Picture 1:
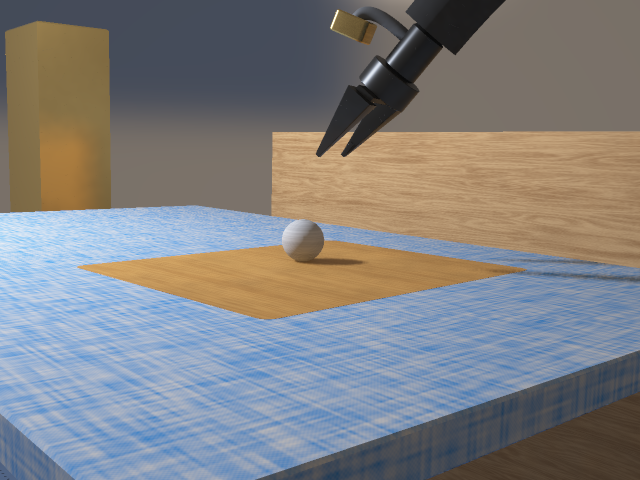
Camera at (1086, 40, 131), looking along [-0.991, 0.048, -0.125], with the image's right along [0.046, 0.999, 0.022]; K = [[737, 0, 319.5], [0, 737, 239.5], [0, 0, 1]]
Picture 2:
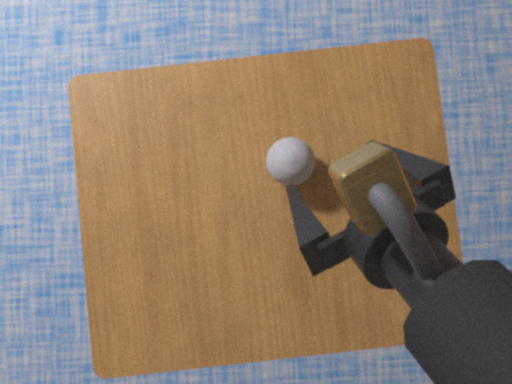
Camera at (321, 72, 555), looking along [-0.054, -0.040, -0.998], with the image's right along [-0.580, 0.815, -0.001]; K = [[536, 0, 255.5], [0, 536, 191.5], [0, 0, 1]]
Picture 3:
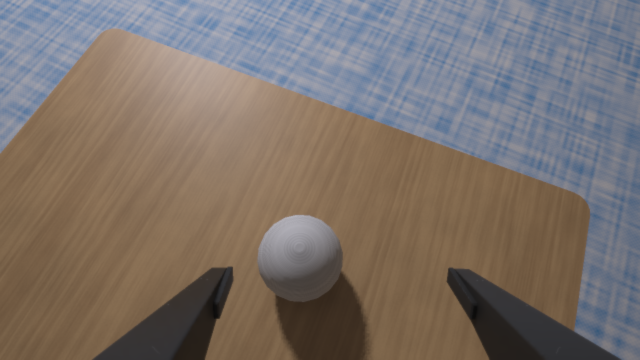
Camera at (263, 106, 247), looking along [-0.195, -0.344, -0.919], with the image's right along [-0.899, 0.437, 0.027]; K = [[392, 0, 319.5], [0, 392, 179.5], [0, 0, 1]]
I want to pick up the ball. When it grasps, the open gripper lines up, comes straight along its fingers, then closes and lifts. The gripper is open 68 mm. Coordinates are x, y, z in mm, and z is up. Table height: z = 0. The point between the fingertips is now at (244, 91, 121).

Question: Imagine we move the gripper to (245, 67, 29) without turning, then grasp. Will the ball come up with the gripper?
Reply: Yes

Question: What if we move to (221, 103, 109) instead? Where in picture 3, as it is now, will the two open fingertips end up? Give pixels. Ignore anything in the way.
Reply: (316, 281) and (512, 282)

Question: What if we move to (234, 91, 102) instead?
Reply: (269, 269) and (454, 270)
